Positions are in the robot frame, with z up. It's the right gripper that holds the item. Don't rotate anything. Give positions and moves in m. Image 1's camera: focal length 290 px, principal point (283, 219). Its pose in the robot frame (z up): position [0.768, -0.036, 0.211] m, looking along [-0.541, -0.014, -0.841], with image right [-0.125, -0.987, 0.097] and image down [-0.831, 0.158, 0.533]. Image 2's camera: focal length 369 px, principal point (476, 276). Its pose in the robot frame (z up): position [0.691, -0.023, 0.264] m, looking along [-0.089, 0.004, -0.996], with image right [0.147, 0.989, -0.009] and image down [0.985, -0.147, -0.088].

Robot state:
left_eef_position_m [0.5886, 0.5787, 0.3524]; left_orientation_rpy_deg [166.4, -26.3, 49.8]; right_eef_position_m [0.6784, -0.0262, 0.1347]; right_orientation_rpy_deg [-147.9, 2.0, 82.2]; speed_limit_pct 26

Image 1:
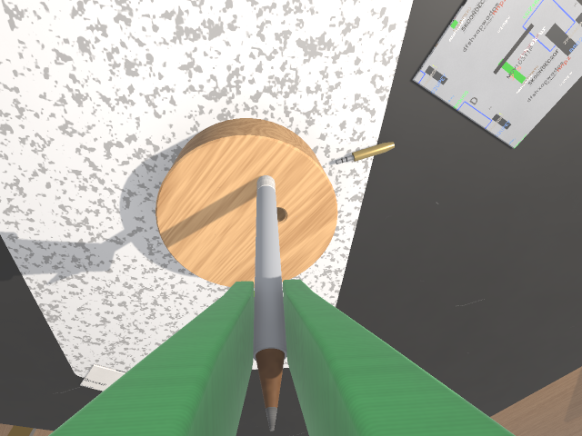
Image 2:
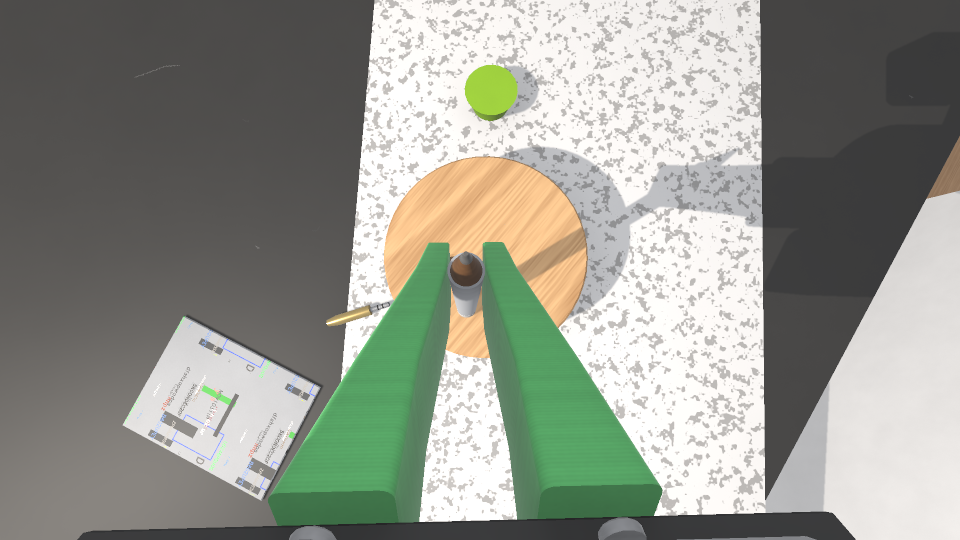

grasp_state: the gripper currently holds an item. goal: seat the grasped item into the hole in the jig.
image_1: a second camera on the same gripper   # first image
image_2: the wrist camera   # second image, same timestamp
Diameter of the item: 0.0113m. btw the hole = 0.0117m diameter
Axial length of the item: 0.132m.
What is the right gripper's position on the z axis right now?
0.1347 m

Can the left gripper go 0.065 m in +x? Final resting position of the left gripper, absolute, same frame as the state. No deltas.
[0.6536, 0.5787, 0.3524]
